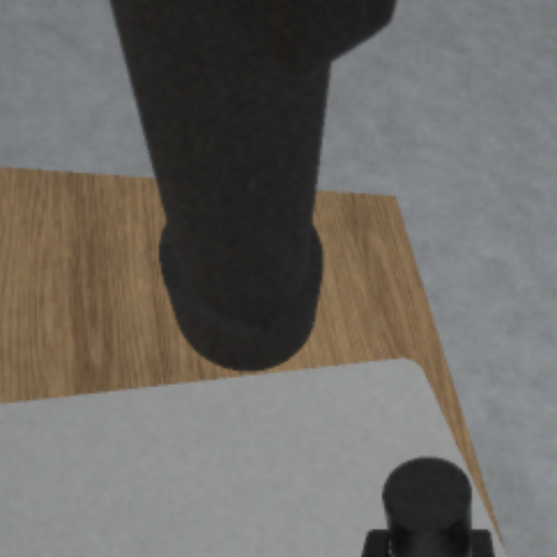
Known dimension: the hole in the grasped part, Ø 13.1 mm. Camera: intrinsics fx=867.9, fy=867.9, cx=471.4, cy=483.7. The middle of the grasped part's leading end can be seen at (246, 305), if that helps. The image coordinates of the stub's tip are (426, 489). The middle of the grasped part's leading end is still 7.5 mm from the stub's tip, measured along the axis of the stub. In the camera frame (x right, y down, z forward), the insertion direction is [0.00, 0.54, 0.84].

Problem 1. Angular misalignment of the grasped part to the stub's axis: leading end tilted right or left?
left
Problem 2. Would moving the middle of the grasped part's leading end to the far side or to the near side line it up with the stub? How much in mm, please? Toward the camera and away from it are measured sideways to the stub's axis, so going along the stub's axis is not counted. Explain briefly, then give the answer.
Leading end at (246, 305), stub at (426, 489)
Gap along the axis ≈ 7.5 mm
Pushed straight on, it lands at (256, 338)
Its miss has a component of 180.3 px to the far side
Scale that way ≈ 5.18 px/mm
Offset = 180.3 / 5.18 = 34.8 mm
=> near side, 34.8 mm
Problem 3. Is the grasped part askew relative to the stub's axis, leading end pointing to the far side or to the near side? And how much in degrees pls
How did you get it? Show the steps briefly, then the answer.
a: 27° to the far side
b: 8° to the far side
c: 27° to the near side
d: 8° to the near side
If it were straight, the grasped part would be seen about 46° from end-on
It's seen about 19° from end-on
Its back end leans 46 - 19 = 27° to the near side, so its leading end points to the far side
=> a
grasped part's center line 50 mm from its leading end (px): (235, 133)
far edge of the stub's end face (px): (418, 459)
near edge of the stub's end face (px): (435, 521)
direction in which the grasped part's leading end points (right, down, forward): [-0.23, 0.14, 0.96]
